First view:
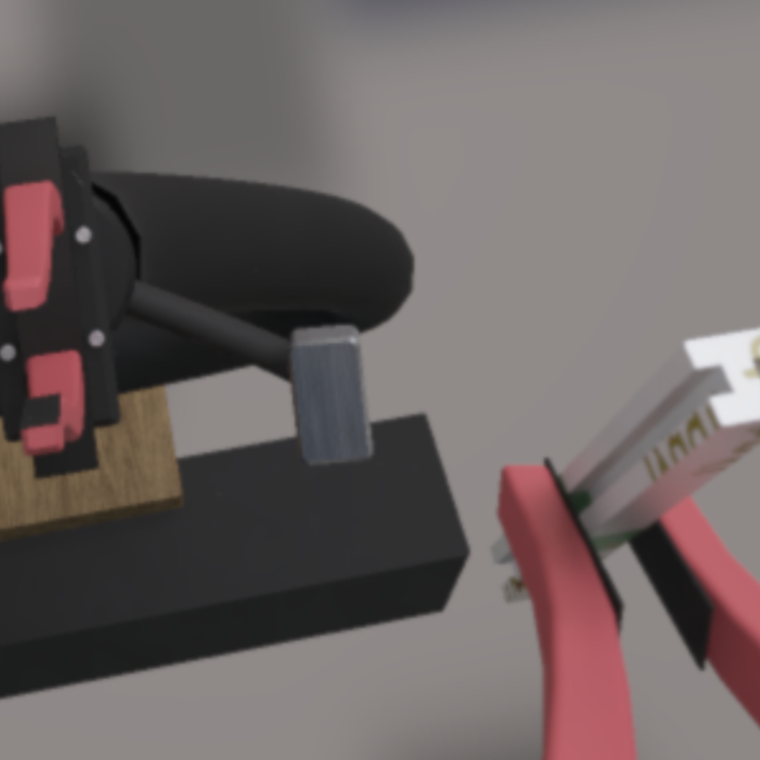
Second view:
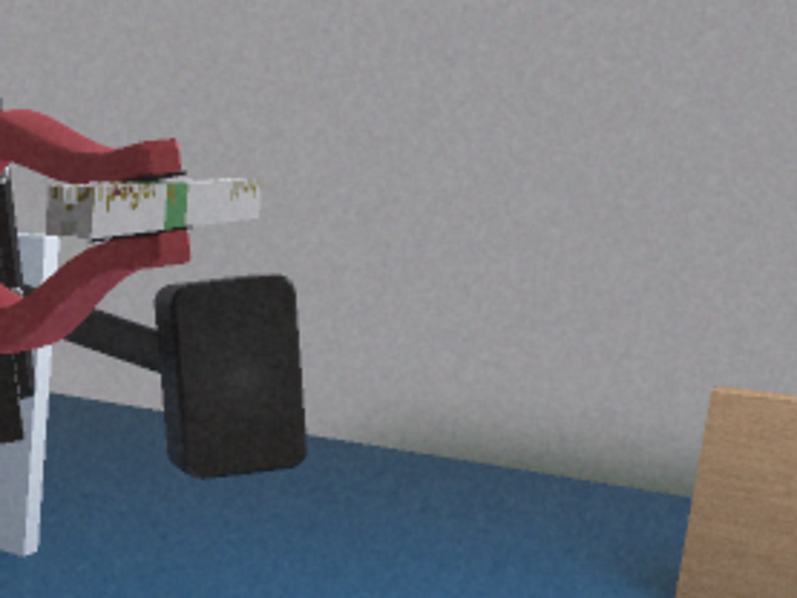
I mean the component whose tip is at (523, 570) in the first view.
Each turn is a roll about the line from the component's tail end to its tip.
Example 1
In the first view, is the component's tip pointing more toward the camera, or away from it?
Away
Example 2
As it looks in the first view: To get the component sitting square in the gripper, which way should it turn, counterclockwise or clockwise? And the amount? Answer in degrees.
11° clockwise
